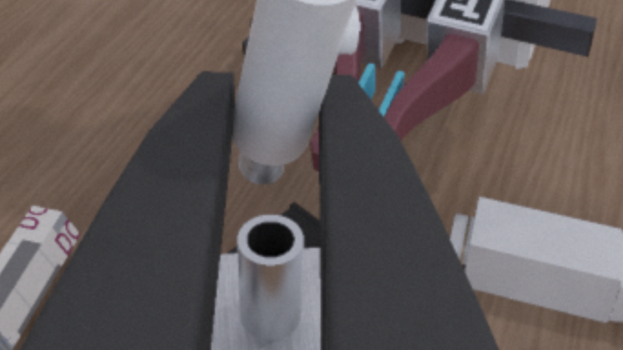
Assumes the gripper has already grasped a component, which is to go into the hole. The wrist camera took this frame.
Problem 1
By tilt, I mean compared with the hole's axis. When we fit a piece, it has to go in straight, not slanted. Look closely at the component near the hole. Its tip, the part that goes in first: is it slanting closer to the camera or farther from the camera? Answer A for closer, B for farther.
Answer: B

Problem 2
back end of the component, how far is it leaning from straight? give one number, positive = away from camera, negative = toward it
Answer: -15°

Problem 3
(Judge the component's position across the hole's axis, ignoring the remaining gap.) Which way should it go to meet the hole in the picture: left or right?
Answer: Right

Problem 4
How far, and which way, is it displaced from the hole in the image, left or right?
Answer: 1.6 mm left

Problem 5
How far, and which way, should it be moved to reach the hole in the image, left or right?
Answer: 1.6 mm right

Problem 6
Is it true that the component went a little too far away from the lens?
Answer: Yes

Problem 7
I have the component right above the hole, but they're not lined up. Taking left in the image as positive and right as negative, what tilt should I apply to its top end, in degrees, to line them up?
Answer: 8°

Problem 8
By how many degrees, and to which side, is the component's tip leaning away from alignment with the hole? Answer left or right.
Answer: 8 degrees, left

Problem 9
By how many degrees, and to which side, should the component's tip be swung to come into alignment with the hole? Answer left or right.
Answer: 8 degrees, right
